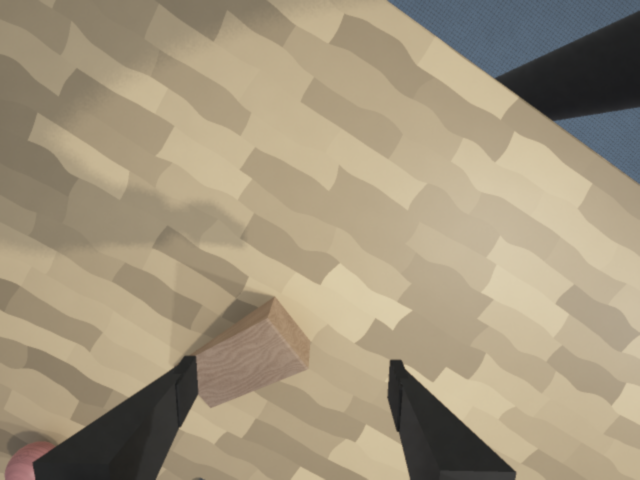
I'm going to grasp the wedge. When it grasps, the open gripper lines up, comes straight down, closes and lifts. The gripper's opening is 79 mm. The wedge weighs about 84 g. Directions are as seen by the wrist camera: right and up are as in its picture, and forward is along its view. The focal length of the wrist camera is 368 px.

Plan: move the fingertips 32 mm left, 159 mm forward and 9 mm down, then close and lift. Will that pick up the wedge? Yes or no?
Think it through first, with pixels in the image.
Open fingertips: (222, 316) and (315, 318)
Their height above the table: 8 mm
Way in: clear.
The fingers overlap it by 36 mm from their tips.
They meet a corner or a slope.
That's too steep for friction to hold.
Answer: No
